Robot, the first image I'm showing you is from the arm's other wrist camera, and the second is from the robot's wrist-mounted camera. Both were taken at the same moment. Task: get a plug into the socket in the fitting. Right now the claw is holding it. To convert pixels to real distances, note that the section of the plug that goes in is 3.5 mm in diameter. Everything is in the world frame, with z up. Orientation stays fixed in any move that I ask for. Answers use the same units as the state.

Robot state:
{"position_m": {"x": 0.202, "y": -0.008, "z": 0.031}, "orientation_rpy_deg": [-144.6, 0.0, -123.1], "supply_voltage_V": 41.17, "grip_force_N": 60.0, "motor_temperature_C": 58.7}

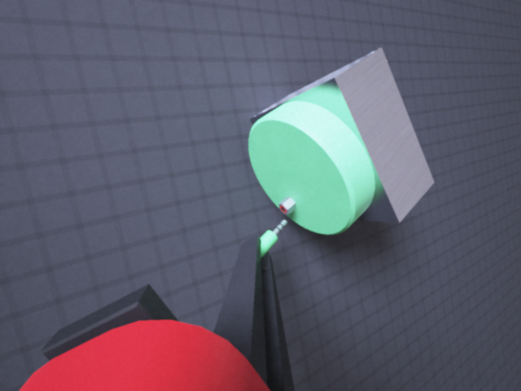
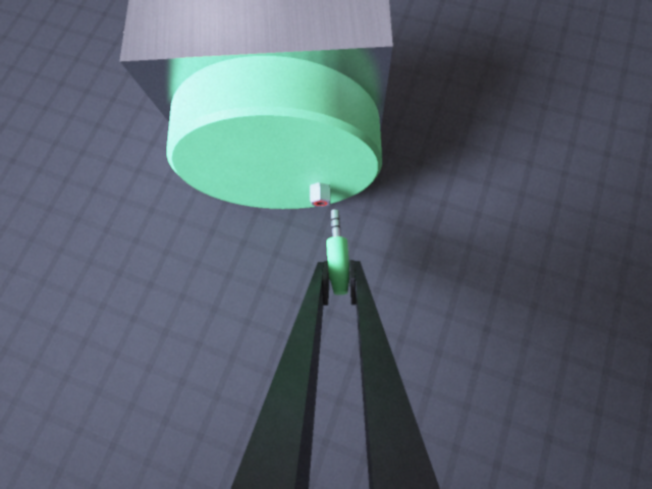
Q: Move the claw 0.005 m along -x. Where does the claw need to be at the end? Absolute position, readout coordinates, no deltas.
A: {"x": 0.197, "y": -0.008, "z": 0.031}
